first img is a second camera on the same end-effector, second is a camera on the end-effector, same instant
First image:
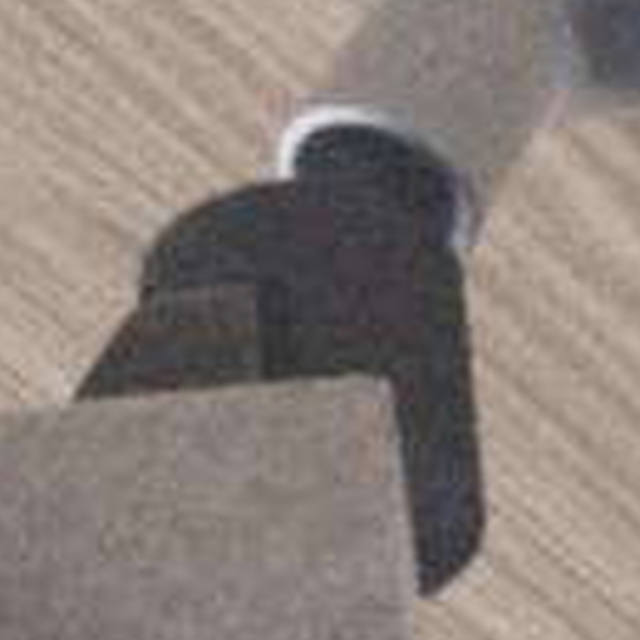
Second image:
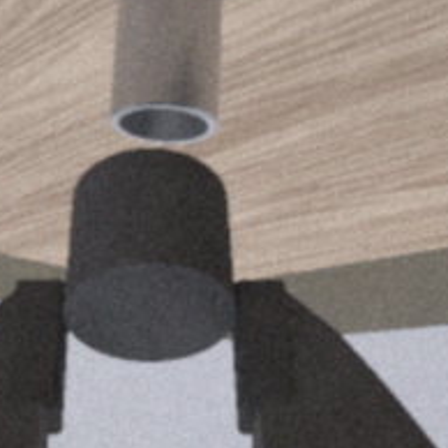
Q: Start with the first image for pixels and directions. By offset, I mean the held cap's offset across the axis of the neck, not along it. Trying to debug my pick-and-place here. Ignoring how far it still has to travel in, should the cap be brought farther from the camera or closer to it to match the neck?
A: Farther
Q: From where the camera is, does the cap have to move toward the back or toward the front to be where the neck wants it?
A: back
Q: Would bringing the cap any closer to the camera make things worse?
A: Yes
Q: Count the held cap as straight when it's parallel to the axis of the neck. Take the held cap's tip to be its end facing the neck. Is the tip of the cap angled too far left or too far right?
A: Too far left
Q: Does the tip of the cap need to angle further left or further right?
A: Further right
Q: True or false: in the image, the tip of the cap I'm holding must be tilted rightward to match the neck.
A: True
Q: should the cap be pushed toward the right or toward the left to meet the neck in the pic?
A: toward the right
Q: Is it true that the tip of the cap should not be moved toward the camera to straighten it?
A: No
